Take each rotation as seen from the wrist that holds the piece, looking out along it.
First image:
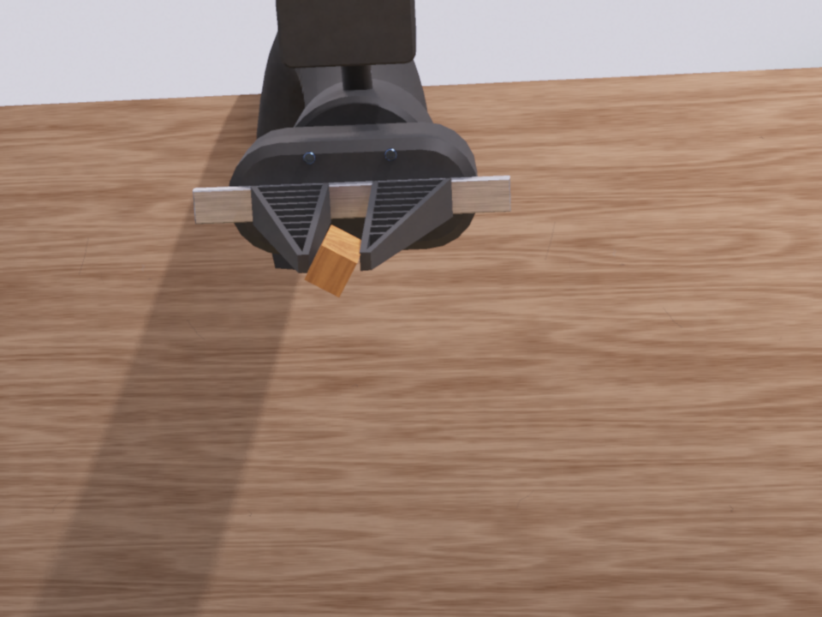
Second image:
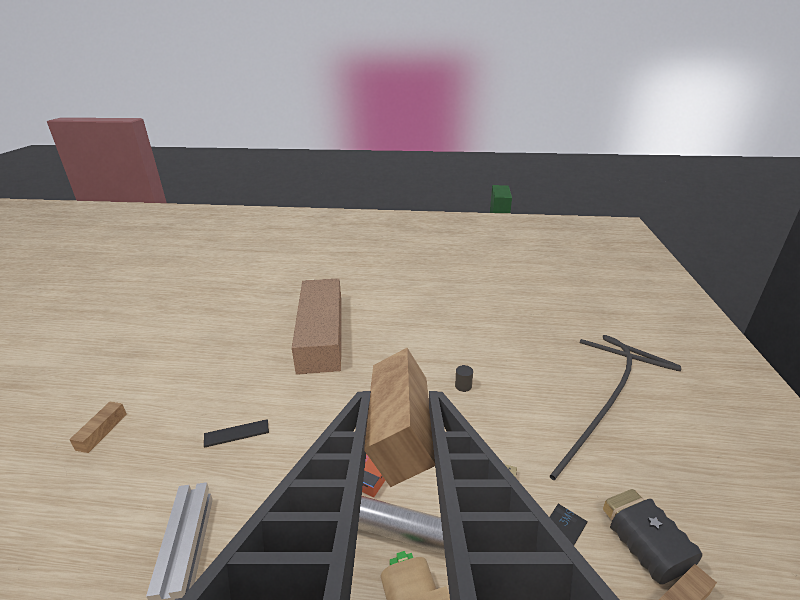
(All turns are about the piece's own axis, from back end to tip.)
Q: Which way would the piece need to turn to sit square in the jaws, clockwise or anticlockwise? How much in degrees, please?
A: 30° clockwise

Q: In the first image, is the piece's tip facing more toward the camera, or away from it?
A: toward

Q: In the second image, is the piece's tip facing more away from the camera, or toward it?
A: away
